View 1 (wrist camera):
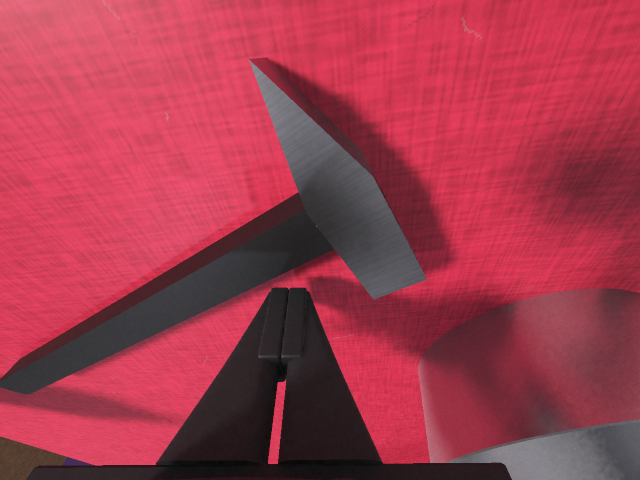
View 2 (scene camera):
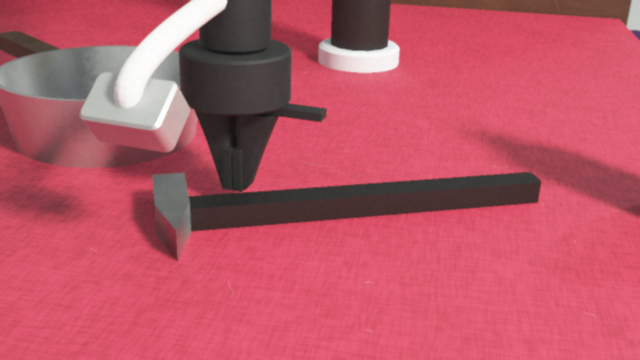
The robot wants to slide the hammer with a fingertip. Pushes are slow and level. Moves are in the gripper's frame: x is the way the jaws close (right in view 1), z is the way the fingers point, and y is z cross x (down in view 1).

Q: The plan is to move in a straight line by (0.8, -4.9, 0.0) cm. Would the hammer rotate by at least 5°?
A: Yes
